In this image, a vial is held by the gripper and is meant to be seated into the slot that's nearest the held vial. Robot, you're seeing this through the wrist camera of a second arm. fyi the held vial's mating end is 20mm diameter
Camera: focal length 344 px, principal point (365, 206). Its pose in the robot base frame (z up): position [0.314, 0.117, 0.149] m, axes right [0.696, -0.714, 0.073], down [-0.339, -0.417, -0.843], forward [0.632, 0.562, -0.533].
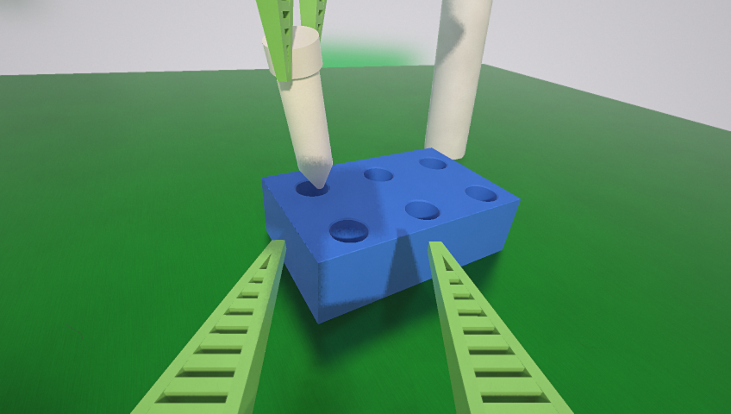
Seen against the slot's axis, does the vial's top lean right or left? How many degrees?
left, 8.2 degrees

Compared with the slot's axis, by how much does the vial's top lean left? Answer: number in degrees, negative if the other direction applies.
8.2

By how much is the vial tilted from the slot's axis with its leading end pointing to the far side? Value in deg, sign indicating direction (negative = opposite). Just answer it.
15.9

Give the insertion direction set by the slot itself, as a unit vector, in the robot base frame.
[0.00, 0.00, -1.00]

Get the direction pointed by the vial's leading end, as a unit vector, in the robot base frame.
[0.28, 0.12, -0.95]

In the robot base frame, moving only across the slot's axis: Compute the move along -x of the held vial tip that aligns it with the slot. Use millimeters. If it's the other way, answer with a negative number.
2.8

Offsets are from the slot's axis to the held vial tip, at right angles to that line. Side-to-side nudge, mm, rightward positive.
-4.6 mm

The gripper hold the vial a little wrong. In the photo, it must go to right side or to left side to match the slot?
Left side
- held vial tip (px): (319, 186)
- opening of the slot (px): (312, 187)
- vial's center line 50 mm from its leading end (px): (306, 117)
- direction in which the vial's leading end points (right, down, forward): [0.04, 0.66, 0.75]
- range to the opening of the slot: 21.7 cm
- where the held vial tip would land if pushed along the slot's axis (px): (319, 188)
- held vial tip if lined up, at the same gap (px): (312, 184)
